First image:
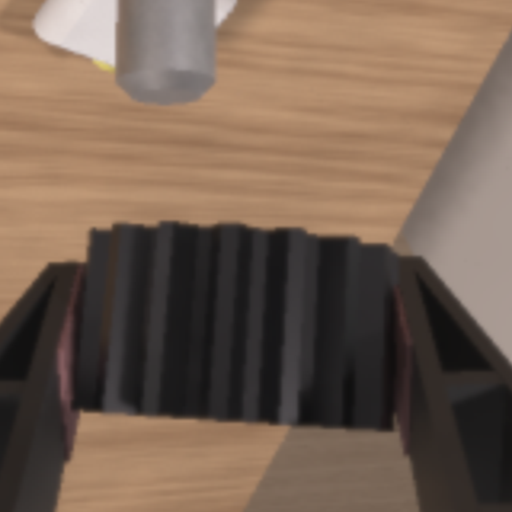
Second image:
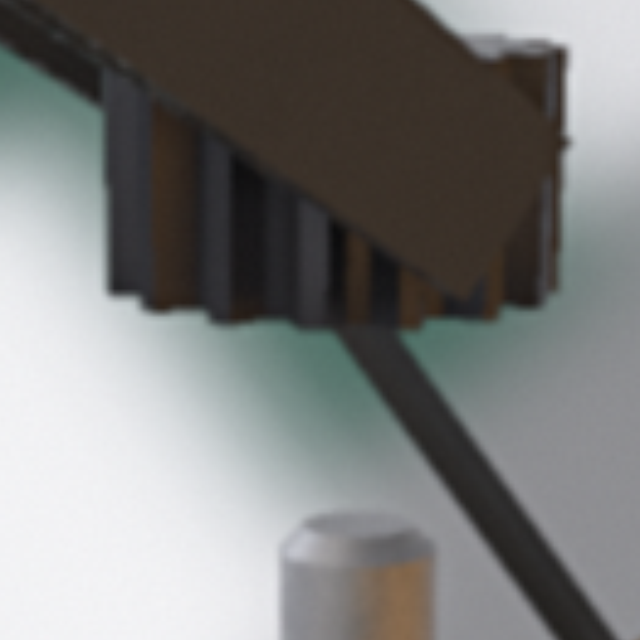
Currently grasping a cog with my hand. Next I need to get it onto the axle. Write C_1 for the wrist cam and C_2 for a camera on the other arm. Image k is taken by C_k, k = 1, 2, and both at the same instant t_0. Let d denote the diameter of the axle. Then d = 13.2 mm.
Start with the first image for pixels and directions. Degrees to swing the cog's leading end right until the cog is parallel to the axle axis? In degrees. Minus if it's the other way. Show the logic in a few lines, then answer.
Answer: Leading end at (242, 244)
20 mm back along its center line: (231, 413)
If it were straight, that would be at (245, 413)
The difference has a component of 13.2 px left
At about 8.32 px/mm, that's 13.2 / 8.32 = 1.6 mm
Its rear end leans asin(1.6 / 20) = 5° that way, so its leading end points right
=> -5
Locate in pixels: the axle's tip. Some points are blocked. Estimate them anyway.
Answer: (165, 97)
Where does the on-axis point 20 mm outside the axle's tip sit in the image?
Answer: (164, 253)
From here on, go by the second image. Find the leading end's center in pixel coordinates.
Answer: (332, 284)
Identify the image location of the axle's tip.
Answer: (357, 523)
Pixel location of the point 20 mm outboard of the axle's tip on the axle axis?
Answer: (357, 285)
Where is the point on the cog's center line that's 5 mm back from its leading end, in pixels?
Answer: (332, 227)
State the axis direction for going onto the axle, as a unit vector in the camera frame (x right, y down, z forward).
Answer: [0.00, 0.98, 0.17]
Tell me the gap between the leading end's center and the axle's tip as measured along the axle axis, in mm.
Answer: 19.0 mm
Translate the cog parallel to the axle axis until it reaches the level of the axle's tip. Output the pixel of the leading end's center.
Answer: (333, 498)
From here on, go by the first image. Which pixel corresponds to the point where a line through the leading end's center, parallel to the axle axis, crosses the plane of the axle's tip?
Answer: (240, 96)
